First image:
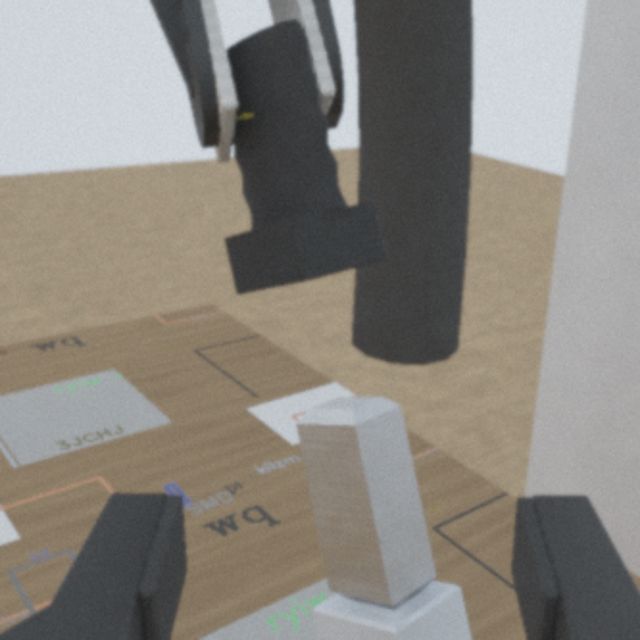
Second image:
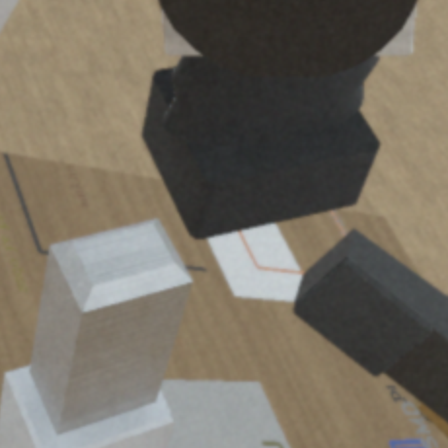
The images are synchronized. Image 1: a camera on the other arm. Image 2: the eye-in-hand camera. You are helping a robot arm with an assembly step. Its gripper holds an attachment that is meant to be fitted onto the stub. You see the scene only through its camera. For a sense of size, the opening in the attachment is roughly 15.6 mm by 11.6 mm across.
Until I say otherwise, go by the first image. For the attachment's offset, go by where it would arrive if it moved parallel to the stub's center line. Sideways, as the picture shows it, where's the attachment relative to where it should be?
Too far left
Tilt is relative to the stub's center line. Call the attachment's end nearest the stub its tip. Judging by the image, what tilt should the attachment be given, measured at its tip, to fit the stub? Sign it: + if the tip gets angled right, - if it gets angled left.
-2°
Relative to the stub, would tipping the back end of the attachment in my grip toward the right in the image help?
Yes
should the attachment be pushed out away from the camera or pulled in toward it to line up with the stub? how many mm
pushed out away from the camera, 11.2 mm
